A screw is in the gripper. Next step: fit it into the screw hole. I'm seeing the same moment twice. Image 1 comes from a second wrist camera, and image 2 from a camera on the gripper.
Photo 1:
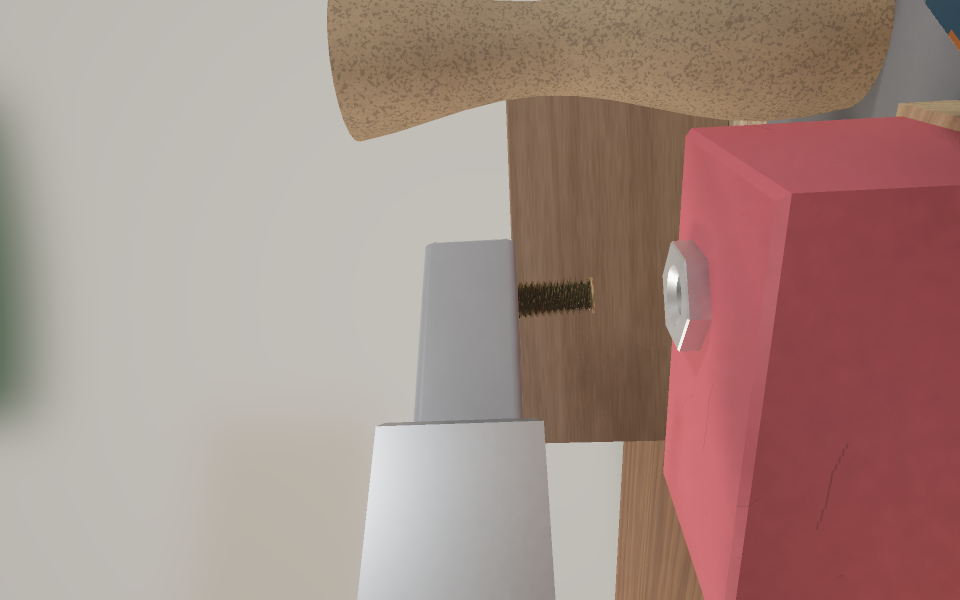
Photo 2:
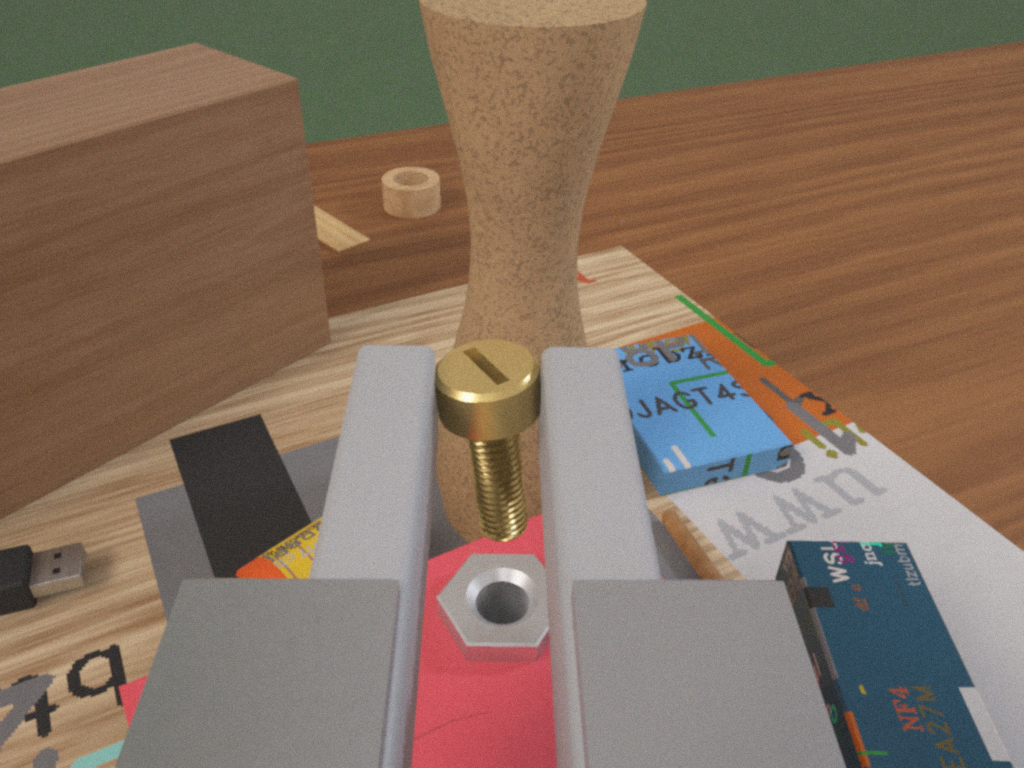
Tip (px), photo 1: [593, 294]
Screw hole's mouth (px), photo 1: [673, 295]
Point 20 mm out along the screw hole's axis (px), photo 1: [576, 299]
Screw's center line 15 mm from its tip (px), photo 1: [522, 300]
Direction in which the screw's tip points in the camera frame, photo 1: [0.98, -0.07, -0.17]
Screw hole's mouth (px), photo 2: [502, 596]
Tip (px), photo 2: [503, 525]
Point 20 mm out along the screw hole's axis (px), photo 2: [504, 514]
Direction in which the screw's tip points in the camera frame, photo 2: [0.08, 0.81, 0.58]
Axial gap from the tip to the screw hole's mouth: 16.3 mm
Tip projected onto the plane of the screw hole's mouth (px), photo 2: [502, 591]
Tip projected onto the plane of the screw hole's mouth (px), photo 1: [673, 291]
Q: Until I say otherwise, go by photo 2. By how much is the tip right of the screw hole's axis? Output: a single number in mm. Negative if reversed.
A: -0.1
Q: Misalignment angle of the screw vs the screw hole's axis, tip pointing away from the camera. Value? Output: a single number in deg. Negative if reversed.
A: -2
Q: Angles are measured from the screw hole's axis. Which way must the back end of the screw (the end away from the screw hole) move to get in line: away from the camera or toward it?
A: Toward it
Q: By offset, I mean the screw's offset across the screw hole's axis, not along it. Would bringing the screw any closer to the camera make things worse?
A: No
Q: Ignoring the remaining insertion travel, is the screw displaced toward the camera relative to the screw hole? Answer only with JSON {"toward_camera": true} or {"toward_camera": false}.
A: {"toward_camera": false}
